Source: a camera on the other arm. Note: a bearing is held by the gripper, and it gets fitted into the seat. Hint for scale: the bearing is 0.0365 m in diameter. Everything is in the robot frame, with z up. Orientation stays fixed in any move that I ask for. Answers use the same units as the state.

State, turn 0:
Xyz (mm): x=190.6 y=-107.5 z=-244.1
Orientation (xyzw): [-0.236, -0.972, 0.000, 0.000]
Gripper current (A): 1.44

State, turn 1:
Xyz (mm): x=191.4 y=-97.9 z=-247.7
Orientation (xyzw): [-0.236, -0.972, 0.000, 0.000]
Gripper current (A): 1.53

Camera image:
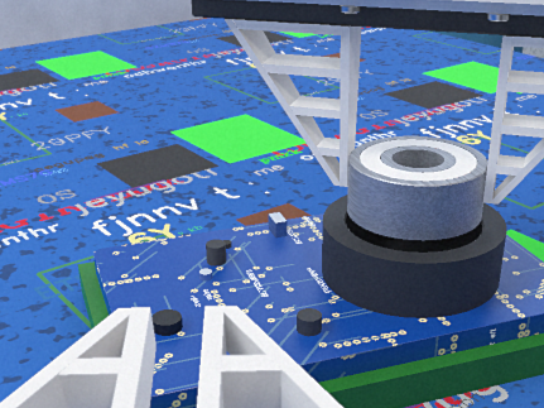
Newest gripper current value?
1.53 A
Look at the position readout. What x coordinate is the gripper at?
191.4 mm
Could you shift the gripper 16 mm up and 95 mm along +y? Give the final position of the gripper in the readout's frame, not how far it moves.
x=191.4 y=-2.9 z=-231.7
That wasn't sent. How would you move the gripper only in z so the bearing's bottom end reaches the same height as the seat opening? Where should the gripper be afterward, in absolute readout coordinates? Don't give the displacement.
x=191.4 y=-97.9 z=-250.7
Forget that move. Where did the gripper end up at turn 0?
x=190.6 y=-107.5 z=-244.1
